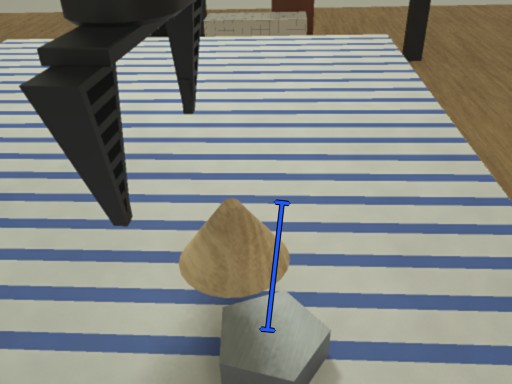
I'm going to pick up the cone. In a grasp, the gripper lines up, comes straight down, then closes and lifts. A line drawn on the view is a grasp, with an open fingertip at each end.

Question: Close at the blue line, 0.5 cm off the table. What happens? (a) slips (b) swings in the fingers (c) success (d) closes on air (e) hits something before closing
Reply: e
